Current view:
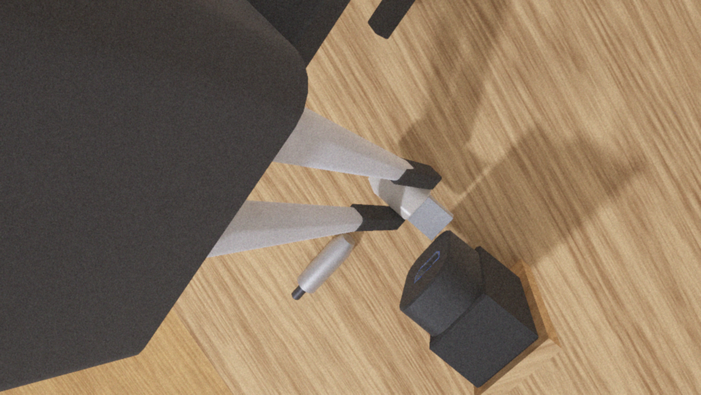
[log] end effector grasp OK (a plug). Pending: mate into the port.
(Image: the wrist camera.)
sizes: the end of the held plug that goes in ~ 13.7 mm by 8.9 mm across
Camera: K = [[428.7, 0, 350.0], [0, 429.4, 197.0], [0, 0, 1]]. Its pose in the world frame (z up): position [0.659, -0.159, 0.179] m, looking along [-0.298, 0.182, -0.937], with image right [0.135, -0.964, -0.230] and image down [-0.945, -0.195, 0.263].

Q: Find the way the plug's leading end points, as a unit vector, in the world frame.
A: [-0.50, -0.86, 0.05]
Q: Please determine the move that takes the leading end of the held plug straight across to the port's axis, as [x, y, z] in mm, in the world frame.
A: [-9.0, 5.0, 21.7]
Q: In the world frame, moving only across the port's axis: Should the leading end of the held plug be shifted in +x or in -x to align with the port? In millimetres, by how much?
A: -x, 9 mm
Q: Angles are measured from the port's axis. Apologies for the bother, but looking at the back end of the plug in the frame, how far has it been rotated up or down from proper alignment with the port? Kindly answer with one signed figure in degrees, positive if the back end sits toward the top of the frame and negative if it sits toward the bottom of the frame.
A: +2°
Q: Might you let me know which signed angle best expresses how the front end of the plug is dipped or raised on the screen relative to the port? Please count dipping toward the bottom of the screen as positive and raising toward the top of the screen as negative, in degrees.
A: +2°
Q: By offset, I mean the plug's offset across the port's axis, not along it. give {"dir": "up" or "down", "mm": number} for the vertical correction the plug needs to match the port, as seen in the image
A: {"dir": "down", "mm": 17}
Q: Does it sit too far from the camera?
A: Yes.
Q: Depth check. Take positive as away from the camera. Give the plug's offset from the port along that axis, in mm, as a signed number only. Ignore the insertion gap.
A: +17
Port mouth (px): (427, 265)
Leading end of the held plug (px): (443, 226)
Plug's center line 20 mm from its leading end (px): (408, 196)
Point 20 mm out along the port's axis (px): (388, 233)
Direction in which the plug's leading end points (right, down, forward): [0.75, 0.66, -0.05]
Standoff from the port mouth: 2 mm
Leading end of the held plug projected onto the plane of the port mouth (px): (445, 228)
